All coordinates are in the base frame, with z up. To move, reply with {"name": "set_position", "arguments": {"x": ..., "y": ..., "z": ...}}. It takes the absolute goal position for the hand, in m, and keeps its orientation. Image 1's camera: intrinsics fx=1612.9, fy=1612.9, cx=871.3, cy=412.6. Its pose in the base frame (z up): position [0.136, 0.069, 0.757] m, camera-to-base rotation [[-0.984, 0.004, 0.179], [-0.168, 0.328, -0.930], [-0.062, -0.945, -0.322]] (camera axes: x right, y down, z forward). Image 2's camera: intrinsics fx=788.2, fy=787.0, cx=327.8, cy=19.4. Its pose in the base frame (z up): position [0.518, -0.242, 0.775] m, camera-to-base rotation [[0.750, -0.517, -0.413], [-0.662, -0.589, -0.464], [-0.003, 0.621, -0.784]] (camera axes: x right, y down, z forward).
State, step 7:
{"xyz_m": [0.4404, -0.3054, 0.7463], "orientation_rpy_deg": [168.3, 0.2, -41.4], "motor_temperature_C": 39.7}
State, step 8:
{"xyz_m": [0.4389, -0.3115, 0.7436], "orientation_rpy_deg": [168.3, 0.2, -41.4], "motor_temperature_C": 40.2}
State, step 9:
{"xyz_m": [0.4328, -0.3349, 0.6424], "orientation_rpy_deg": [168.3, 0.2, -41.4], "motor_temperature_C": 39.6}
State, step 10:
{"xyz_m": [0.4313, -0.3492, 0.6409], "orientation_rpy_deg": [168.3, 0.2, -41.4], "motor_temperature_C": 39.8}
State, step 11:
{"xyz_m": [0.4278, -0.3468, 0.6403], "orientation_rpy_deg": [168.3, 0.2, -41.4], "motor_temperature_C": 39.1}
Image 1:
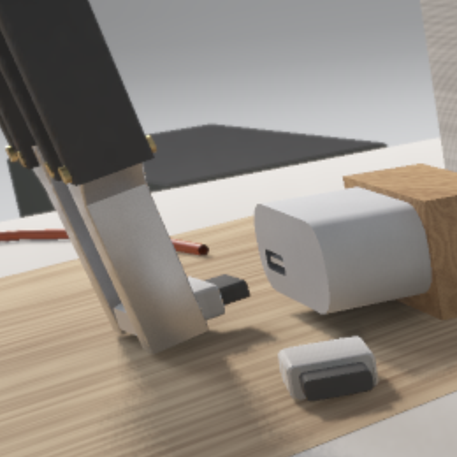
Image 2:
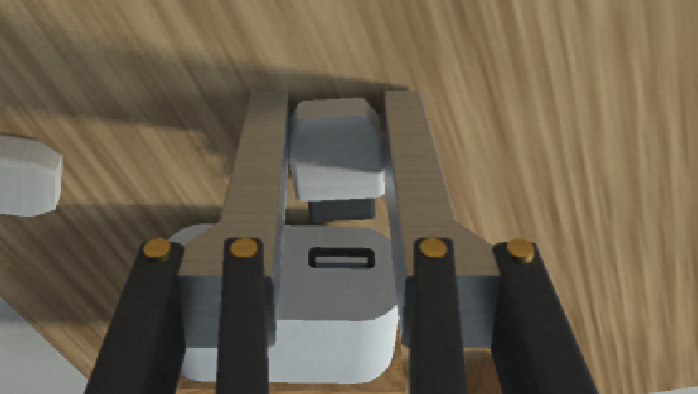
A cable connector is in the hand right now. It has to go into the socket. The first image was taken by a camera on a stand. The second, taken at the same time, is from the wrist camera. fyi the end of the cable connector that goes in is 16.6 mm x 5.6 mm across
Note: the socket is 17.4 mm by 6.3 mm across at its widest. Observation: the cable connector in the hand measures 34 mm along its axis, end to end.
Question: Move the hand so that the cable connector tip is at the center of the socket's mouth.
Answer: {"name": "set_position", "arguments": {"x": 0.4195, "y": -0.3559, "z": 0.6449}}
